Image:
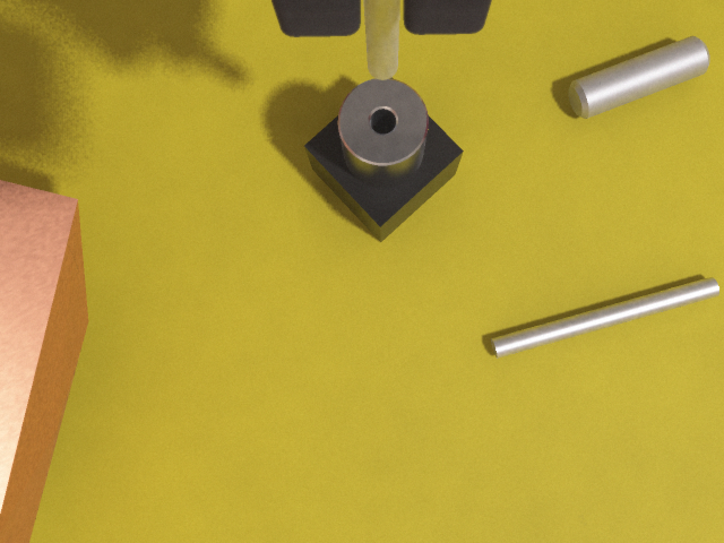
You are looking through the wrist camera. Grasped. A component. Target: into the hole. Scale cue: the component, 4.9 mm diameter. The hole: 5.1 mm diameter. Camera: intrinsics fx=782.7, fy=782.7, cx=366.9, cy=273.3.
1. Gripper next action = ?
It's lined up and straight, so slide it straight in.

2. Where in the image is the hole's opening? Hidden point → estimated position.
[383, 120]

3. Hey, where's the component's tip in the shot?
[382, 65]

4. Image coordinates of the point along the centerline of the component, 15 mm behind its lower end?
[382, 24]

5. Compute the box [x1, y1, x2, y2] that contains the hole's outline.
[370, 108, 396, 133]

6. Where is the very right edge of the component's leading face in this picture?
[397, 65]

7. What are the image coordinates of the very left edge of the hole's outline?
[370, 120]

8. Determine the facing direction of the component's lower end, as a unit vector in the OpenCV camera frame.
[0.02, 0.12, 0.99]

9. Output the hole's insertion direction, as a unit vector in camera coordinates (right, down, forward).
[0.02, 0.12, 0.99]

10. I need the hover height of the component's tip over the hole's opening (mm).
28.1

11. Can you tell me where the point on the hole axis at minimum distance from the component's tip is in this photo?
[382, 65]

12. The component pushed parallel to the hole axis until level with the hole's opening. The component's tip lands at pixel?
[383, 121]
